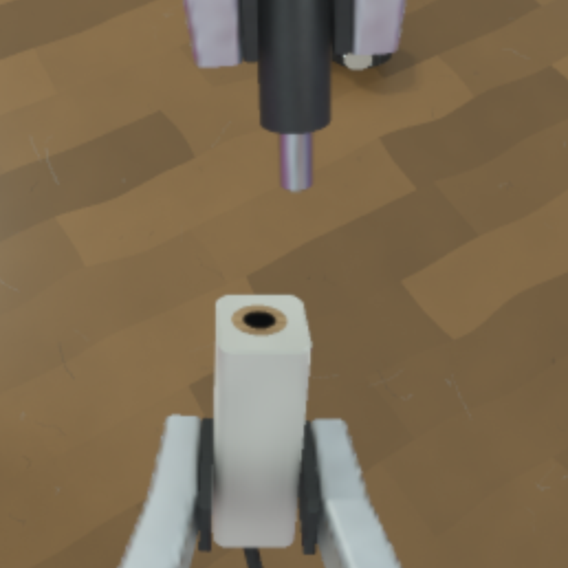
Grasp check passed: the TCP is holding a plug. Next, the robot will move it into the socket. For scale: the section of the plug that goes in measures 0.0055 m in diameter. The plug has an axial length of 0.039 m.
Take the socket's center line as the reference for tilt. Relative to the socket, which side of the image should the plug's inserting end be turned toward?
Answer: Left
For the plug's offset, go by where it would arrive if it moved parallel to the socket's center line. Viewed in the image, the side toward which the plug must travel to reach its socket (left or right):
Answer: Left
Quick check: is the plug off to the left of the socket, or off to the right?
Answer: It's off to the right.
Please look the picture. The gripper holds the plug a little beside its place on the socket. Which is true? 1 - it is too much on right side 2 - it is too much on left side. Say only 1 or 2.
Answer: 1
